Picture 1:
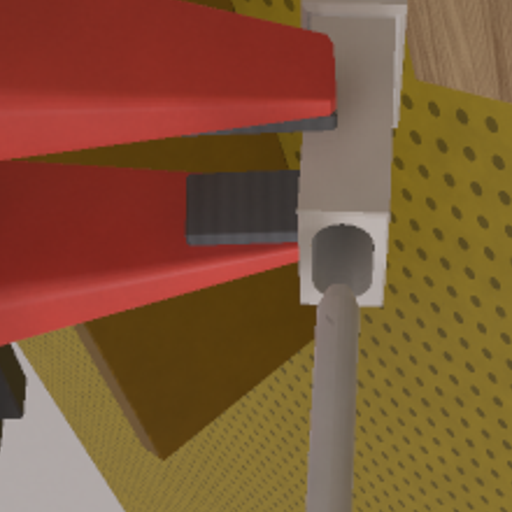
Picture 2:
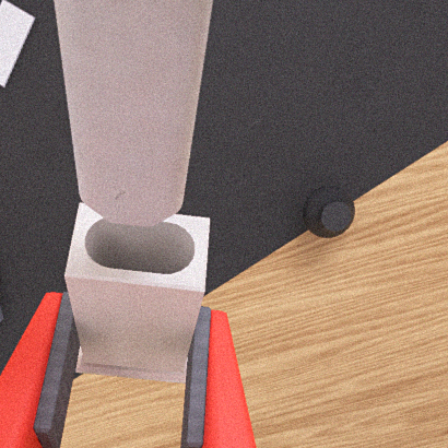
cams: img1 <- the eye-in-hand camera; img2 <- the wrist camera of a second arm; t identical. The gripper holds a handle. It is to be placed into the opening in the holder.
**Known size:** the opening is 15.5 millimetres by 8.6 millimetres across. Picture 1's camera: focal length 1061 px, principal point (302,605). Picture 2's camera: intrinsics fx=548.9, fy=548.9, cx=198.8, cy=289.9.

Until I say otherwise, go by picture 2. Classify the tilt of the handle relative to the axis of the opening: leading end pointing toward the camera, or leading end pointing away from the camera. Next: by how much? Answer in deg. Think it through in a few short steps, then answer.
Leading end at (131,213)
20 mm back along its center line: (132,94)
If it were straight, that would be at (131,95)
The difference has a component of 0.7 px away from the camera
At about 7.7 px/mm, that's 0.7 / 7.7 = 0.1 mm
Its rear end leans asin(0.1 / 20) = 0° that way
Answer: 0 deg

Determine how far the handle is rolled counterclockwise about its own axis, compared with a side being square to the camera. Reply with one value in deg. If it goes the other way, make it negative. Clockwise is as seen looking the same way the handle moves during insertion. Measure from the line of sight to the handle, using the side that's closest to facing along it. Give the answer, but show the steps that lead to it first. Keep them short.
Across its leading end, its midline runs from (102,210) to (160,217)
Square to the camera, that would run from (101,213) to (160,214)
So it's rolled about 7° clockwise
Answer: -7
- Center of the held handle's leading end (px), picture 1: (339,301)
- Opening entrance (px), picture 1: (342,263)
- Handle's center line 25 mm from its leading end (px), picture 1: (331,463)
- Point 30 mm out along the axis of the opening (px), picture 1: (332,450)
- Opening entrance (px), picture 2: (140,244)
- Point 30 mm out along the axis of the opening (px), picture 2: (145,75)
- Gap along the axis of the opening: 7.5 mm
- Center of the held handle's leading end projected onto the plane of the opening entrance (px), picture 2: (131,244)
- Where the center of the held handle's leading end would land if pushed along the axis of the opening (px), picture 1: (341,257)
